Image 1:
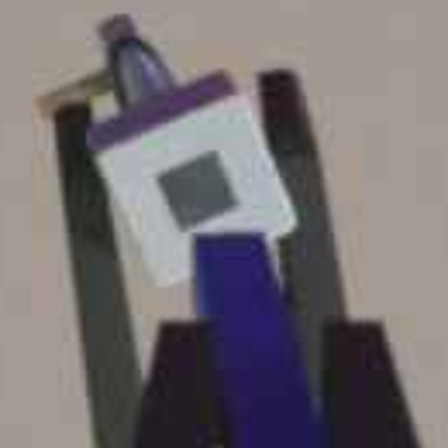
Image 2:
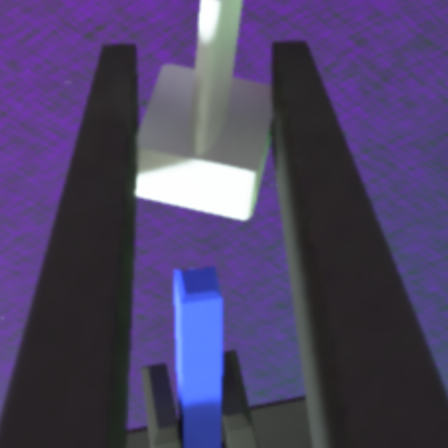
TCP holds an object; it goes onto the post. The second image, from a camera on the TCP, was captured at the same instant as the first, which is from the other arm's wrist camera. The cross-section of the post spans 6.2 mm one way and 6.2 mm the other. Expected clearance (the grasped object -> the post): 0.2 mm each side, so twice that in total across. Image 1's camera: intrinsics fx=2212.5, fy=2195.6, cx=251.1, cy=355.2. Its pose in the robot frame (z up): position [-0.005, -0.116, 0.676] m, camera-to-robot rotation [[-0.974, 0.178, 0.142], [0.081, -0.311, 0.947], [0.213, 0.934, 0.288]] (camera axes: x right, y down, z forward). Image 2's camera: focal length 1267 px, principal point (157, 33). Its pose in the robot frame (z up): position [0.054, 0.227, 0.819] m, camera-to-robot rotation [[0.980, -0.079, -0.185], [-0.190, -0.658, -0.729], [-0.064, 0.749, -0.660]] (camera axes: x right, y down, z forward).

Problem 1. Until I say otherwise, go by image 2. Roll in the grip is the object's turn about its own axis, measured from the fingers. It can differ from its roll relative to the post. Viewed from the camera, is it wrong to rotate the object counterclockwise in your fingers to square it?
No
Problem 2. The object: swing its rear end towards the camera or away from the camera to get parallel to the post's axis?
Away
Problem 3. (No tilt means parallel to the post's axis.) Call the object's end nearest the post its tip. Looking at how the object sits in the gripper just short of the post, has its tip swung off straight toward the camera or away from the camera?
Its tip has swung 3° away from the camera.
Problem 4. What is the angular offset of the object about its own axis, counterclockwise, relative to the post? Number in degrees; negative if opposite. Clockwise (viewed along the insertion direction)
-21
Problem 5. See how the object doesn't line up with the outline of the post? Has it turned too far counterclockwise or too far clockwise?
clockwise
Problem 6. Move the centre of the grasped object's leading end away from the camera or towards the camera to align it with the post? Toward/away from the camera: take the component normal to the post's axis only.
Away
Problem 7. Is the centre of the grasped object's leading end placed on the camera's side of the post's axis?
Yes
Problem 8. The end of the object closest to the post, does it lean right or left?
It leans left.
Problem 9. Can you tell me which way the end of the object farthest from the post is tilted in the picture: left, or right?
Right
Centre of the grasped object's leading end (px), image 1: (197, 191)
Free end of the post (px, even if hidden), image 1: (226, 261)
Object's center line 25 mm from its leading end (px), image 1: (161, 123)
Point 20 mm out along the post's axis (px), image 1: (206, 178)
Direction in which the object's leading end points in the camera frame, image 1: [0.18, 0.37, -0.91]
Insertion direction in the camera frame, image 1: [0.10, 0.43, -0.90]
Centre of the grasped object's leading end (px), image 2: (203, 164)
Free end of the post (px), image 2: (197, 280)
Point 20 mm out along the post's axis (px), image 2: (196, 186)
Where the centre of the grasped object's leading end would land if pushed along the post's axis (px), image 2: (204, 306)
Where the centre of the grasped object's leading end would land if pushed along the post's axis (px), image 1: (224, 311)
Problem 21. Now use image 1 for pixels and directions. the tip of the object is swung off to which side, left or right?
right
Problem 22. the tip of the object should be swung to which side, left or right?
left
